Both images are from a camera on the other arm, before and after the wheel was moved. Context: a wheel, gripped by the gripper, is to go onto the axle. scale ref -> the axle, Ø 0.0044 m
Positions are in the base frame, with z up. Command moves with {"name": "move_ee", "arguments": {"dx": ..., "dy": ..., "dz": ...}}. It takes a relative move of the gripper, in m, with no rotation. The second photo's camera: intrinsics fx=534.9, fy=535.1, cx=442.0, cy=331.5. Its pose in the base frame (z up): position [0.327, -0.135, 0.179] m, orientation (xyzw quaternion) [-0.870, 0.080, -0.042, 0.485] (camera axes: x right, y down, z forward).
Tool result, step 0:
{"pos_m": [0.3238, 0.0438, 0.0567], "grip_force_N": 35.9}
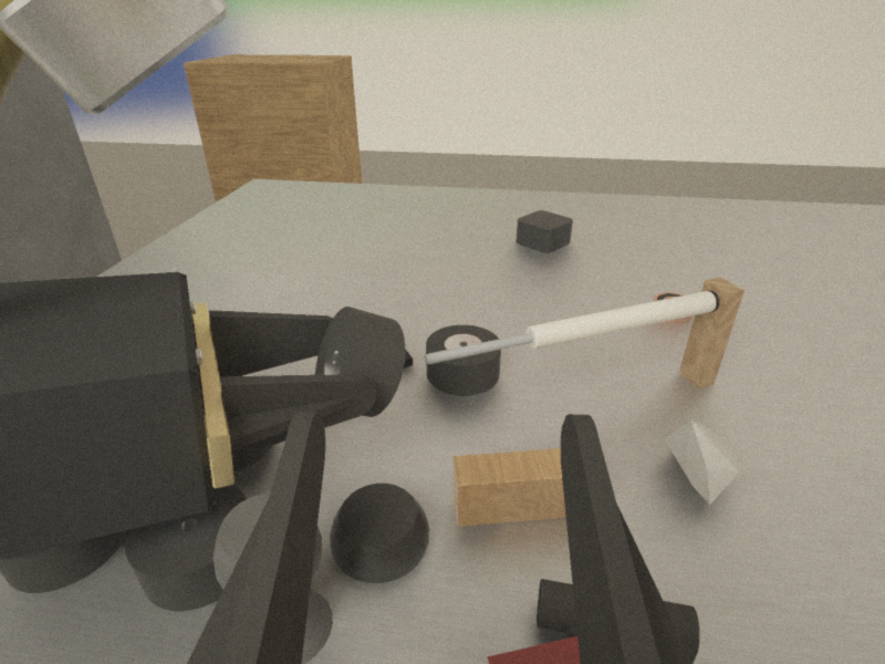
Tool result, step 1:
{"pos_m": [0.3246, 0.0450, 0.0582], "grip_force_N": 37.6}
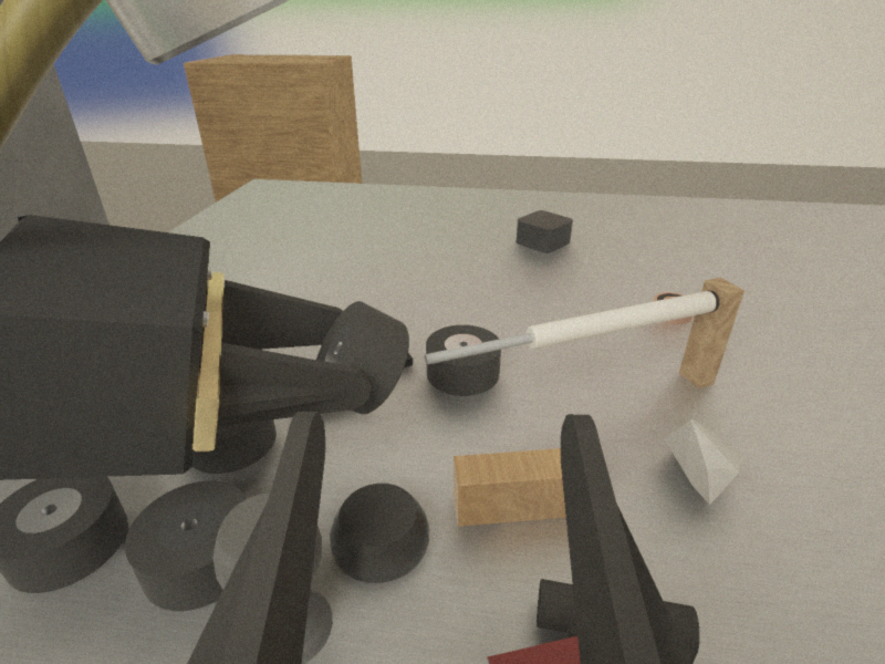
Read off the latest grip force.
37.6 N
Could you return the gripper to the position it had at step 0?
{"name": "move_ee", "arguments": {"dx": -0.0008, "dy": -0.0012, "dz": -0.0015}}
